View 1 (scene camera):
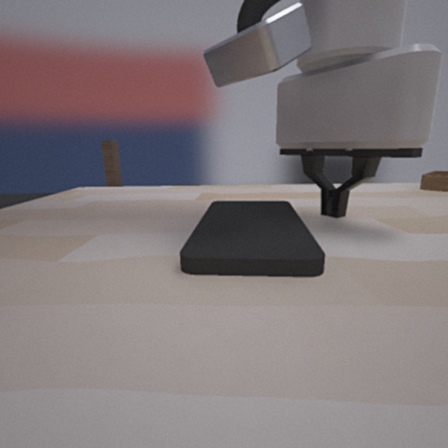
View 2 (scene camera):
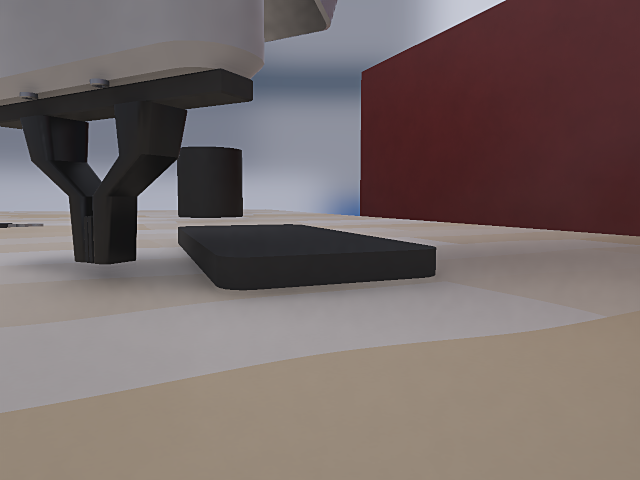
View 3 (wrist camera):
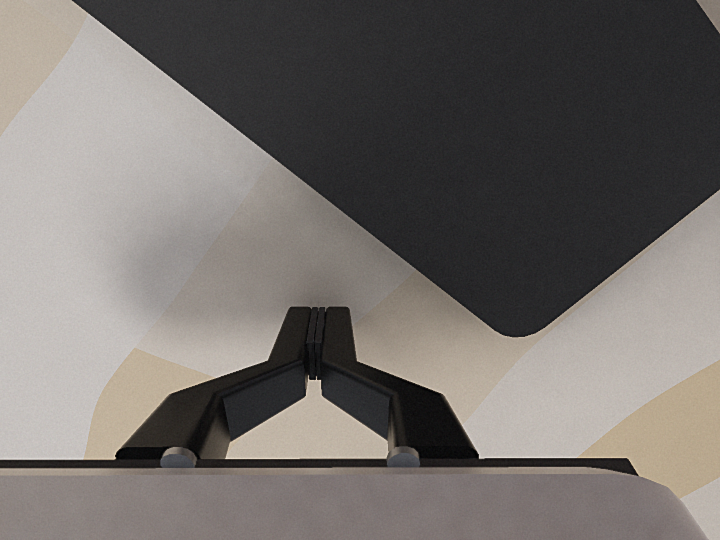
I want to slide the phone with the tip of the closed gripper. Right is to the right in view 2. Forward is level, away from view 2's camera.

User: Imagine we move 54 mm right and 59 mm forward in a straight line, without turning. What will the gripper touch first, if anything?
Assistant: The phone
